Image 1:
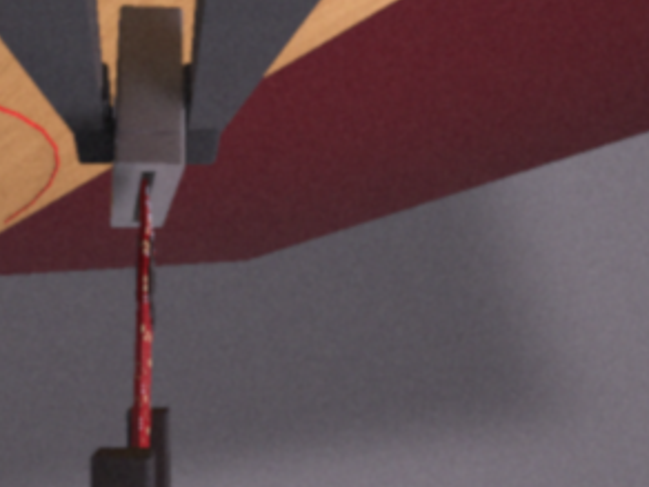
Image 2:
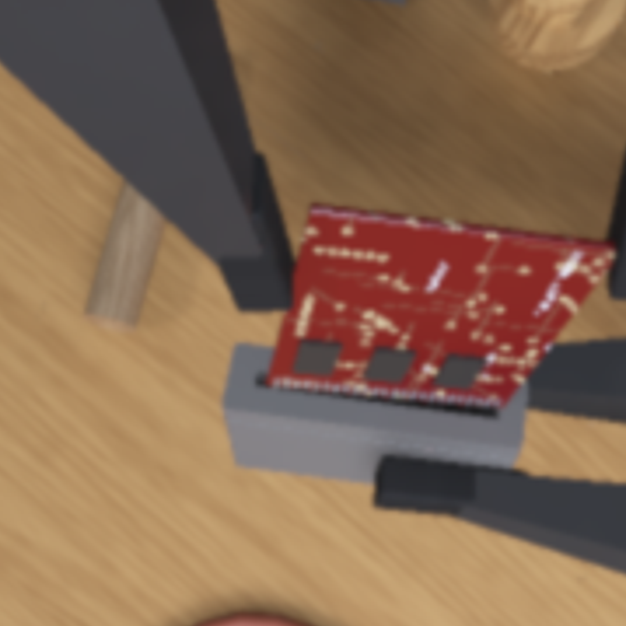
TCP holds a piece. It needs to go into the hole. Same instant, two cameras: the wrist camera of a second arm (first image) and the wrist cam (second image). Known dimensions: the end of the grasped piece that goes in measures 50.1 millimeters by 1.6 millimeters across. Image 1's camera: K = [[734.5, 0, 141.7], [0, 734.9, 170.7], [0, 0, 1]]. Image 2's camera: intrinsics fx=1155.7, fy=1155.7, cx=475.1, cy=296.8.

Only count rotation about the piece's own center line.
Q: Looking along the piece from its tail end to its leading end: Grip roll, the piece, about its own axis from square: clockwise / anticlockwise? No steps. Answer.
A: clockwise
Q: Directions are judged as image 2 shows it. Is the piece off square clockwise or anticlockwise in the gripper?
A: clockwise
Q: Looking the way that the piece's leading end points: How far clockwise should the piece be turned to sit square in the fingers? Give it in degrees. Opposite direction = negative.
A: -2.0
